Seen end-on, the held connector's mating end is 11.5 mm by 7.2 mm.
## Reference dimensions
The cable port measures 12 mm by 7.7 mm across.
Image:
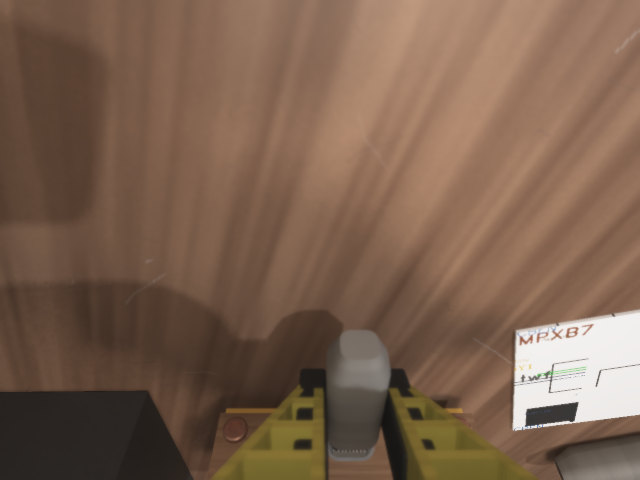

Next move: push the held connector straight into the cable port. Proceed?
Yes. It's lined up and straight, so guide it straight in.
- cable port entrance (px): [349, 443]
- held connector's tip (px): [350, 438]
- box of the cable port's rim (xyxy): [328, 429, 371, 457]
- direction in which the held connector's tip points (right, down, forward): [0.00, 0.79, 0.62]
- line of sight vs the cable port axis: 25°
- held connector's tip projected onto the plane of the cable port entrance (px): [350, 443]
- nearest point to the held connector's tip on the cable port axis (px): [350, 438]
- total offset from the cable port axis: 0.1 mm
